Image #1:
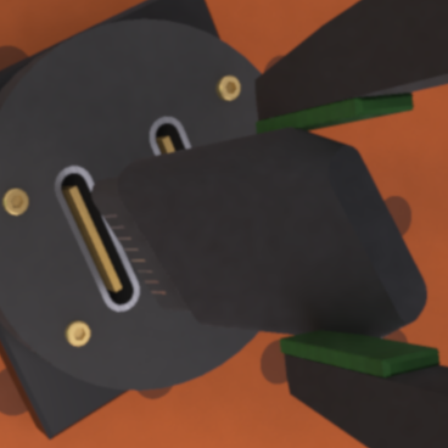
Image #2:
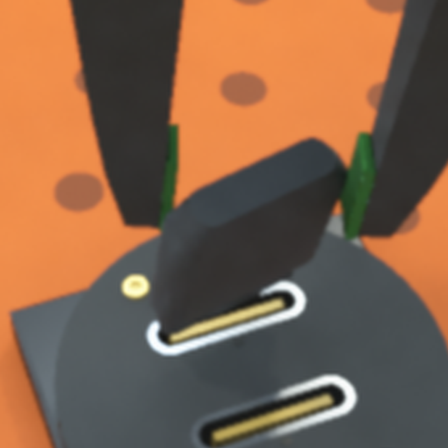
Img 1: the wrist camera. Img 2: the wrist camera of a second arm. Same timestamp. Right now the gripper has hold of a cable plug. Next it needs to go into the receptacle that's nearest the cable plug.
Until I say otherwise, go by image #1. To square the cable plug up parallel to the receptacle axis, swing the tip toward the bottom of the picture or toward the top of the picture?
Up
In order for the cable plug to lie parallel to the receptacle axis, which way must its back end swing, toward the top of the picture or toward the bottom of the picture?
Down
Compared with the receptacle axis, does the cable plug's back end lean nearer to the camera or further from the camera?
Further
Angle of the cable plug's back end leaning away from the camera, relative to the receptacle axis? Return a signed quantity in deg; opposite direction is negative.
10
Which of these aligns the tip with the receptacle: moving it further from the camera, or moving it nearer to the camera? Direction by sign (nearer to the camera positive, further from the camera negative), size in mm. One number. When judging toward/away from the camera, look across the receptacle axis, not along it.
2
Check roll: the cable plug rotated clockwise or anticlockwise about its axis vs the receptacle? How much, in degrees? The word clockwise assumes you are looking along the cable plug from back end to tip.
9° anticlockwise
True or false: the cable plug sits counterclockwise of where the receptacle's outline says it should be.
True.
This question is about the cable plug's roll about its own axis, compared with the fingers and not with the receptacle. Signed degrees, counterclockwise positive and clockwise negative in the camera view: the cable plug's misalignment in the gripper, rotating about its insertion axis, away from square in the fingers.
30°
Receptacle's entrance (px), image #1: (98, 240)
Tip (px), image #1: (135, 246)
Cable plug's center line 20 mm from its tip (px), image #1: (223, 242)
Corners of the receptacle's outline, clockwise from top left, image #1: (56, 181), (80, 169), (137, 295), (114, 309)
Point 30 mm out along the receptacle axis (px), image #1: (187, 255)
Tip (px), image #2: (226, 294)
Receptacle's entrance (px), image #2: (227, 317)
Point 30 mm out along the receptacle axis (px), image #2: (233, 216)
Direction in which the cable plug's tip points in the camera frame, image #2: [-0.08, 0.48, 0.87]
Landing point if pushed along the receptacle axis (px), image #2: (224, 327)
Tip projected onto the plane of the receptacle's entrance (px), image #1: (108, 241)
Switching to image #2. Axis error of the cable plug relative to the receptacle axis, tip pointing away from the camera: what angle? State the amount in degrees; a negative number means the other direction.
12
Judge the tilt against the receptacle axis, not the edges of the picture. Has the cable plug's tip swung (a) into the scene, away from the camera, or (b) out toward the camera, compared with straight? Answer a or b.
a
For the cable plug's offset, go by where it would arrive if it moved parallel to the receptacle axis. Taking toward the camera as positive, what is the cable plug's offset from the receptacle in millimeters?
2 mm
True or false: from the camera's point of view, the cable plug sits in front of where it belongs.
True
